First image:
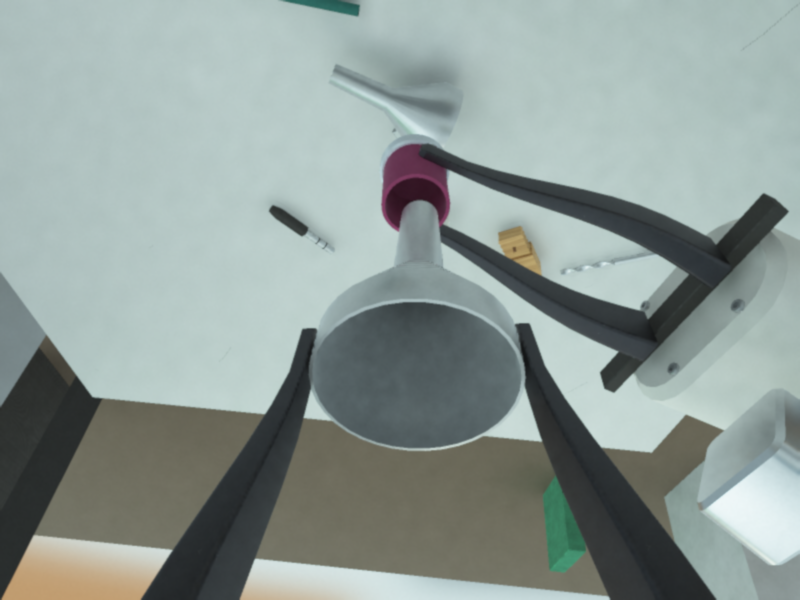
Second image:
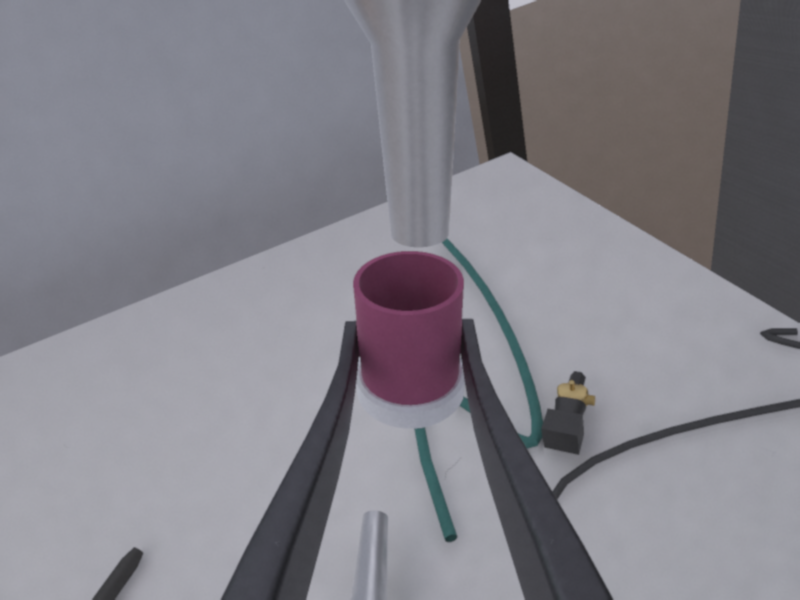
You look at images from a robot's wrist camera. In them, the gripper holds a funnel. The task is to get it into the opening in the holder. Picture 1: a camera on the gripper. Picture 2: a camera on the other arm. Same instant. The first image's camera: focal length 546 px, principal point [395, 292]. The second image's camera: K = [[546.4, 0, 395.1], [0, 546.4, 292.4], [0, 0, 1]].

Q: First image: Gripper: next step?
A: It's lined up and straight, so guide it straight in.
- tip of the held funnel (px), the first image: [419, 216]
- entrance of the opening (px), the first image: [415, 206]
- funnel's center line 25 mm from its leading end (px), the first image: [418, 258]
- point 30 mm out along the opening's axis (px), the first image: [417, 252]
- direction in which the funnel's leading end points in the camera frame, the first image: [0.05, -0.60, 0.80]
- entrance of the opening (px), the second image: [408, 280]
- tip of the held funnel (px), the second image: [419, 232]
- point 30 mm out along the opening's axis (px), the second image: [405, 147]
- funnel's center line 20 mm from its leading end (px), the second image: [417, 136]
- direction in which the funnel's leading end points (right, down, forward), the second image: [0.05, 0.82, 0.57]
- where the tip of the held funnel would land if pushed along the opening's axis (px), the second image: [420, 280]
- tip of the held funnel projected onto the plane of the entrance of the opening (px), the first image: [418, 200]
